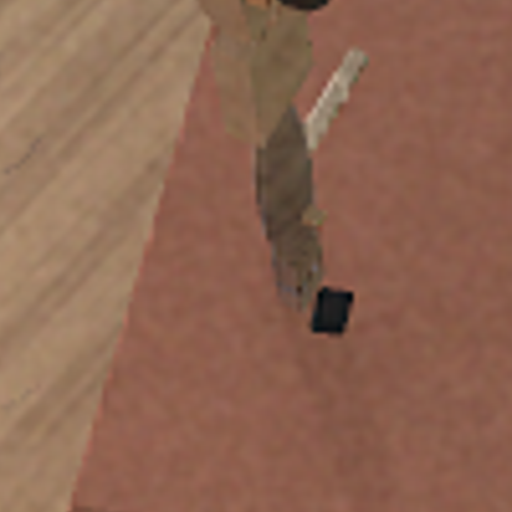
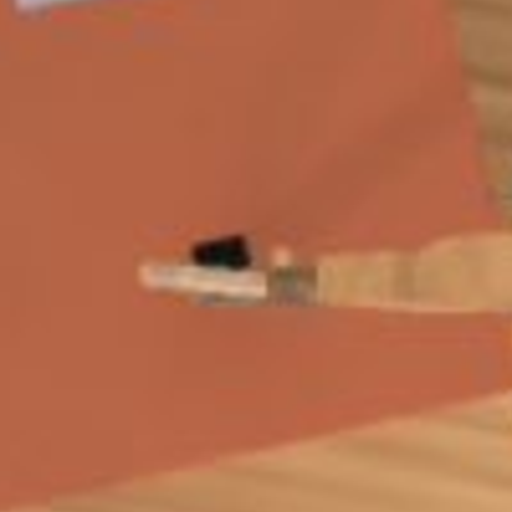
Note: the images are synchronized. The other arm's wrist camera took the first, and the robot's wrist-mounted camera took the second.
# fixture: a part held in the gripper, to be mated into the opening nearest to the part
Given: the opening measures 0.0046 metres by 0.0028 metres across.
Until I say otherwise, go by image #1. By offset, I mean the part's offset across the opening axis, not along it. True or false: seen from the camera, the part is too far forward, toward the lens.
False
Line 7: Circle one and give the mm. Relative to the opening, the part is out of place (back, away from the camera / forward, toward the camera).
Back, away from the camera, 1.9 mm
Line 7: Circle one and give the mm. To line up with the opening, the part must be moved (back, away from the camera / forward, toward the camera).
Forward, toward the camera, 1.9 mm
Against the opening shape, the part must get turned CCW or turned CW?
CCW
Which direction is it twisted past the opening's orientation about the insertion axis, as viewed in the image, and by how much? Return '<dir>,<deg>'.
clockwise,18
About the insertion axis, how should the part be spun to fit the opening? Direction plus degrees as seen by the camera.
CCW 18°
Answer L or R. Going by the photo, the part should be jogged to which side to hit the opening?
R
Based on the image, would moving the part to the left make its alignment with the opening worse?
Yes
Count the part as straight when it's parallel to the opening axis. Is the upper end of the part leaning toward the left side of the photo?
Yes
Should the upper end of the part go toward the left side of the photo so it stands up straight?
No
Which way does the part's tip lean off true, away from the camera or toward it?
Away
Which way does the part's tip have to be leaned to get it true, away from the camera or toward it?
Toward
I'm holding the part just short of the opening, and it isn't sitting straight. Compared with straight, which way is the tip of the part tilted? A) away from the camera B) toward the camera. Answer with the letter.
A
